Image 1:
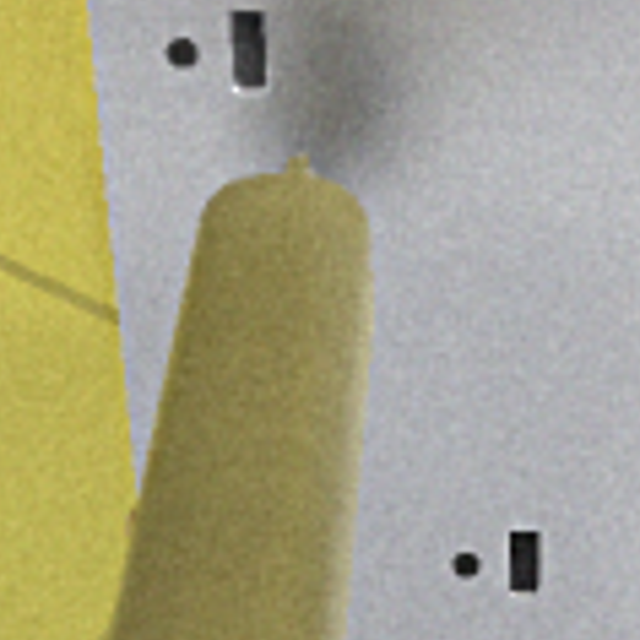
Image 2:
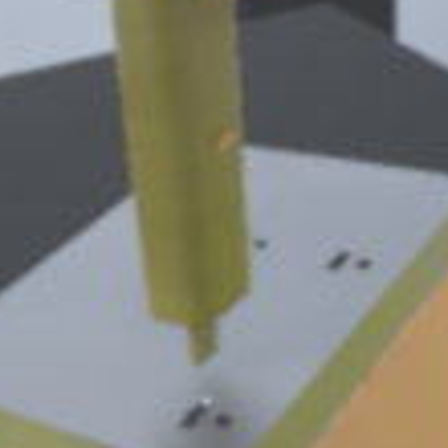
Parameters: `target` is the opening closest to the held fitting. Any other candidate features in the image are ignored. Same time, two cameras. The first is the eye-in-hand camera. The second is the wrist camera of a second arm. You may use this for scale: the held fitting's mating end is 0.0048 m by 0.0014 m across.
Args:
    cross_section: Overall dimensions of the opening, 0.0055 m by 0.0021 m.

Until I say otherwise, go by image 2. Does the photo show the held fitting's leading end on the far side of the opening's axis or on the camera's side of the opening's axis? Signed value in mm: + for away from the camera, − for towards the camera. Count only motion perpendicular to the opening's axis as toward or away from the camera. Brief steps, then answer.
Image 2: tip at (205, 357), opening at (194, 413)
Image 1: tip at (300, 185), opening at (248, 52)
Let g be the gap along the axis, d the offset away from image 2's camera, and s the offset to the right in image 2
s ≈ 2.1 mm
In image 2 it looks 7.1 mm out along the axis: 0.79 g + 0.61 d - 0.01 s = 7.1
In image 1 it looks 5.6 mm across the axis (right is positive): 0.8 d - 0.6 s = 5.6
Solving: g = 2.4 mm, d = 8.6 mm
Answer: 8.6
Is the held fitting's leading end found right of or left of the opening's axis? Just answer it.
Right
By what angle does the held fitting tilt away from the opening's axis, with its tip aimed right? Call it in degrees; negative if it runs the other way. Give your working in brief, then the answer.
Tip at (205, 357)
30 mm back along its center line: (185, 134)
If it were straight, that would be at (182, 141)
The difference has a component of 3.2 px right
At about 8.74 px/mm, that's 3.2 / 8.74 = 0.4 mm
Its tail end leans asin(0.4 / 30) = 1° that way, so its tip points left
Answer: -1
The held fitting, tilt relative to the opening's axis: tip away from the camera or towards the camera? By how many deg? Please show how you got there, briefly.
If it were straight, the held fitting would be seen about 55° from end-on
It's seen about 60° from end-on
Its tail end leans 60 - 55 = 5° away from the camera, so its tip points towards the camera
Answer: Towards, 5°
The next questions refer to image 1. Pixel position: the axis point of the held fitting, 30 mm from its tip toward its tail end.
(246, 545)
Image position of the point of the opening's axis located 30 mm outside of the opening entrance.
(156, 348)
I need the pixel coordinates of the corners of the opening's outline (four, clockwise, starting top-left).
(228, 13), (262, 13), (267, 90), (234, 90)
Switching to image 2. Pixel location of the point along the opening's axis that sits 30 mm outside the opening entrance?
(169, 195)
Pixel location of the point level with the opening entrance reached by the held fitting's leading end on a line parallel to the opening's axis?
(206, 371)
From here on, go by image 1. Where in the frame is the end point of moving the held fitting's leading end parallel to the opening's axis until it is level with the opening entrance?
(305, 165)
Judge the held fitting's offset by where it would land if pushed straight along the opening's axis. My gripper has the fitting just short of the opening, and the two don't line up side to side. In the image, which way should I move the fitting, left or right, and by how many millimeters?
Left, 5.4 mm
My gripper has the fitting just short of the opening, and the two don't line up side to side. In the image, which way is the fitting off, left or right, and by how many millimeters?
Right, 5.4 mm
